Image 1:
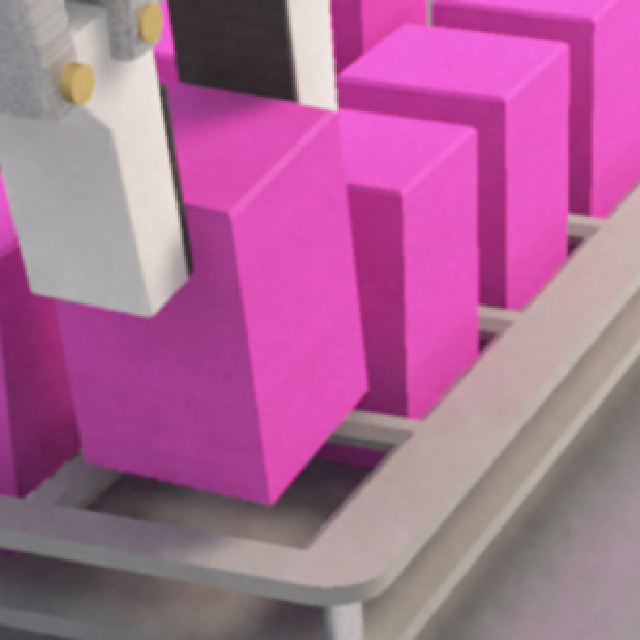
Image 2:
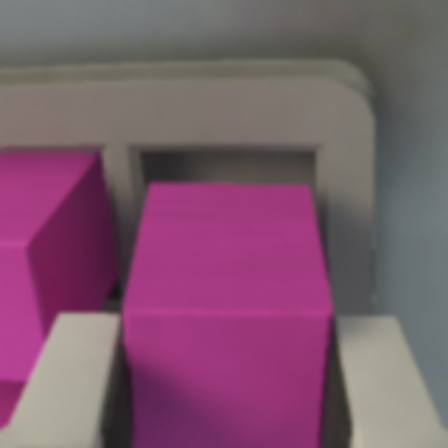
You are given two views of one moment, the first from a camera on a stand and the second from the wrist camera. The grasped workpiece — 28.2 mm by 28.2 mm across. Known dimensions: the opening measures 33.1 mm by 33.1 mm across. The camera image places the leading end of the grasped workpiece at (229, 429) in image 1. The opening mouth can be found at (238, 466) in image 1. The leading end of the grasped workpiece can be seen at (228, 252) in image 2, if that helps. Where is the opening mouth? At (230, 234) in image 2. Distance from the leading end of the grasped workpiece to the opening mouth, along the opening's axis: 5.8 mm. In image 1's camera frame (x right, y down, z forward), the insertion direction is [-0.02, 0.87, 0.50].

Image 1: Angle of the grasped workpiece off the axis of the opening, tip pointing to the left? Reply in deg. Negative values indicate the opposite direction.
-4
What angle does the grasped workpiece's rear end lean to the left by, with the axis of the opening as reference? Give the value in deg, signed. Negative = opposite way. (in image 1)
4
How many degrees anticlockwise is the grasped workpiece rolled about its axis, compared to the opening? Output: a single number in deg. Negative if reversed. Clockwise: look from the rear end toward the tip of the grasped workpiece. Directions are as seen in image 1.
-4
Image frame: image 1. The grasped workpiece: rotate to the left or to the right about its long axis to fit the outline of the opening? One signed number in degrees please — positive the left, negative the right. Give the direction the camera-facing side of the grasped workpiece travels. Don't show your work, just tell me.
-4
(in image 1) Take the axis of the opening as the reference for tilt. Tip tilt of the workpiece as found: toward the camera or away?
As found, the tip is tilted 8° away from the camera.
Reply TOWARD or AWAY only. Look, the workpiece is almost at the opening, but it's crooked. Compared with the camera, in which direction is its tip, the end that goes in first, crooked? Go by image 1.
AWAY
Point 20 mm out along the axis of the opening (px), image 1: (230, 332)
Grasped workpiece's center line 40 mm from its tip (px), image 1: (190, 170)
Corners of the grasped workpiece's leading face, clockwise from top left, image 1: (191, 358), (361, 395), (269, 505), (92, 464)
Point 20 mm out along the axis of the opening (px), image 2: (211, 287)
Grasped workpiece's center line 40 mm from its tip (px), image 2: (227, 379)
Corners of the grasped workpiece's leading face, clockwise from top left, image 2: (153, 185), (303, 186), (297, 315), (158, 313)
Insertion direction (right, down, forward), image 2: [0.17, -0.46, 0.87]
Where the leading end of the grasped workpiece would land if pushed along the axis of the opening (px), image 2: (233, 238)
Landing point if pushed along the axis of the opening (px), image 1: (231, 467)
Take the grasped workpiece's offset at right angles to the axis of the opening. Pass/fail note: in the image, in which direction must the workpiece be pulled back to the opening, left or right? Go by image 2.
Left
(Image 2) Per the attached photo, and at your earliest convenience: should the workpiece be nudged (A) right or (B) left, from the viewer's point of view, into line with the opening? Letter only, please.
B
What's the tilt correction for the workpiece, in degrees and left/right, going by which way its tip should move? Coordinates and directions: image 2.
9° right
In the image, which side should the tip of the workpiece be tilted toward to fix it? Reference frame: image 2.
Right
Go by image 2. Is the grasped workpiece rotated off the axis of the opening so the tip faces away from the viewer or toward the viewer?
Away
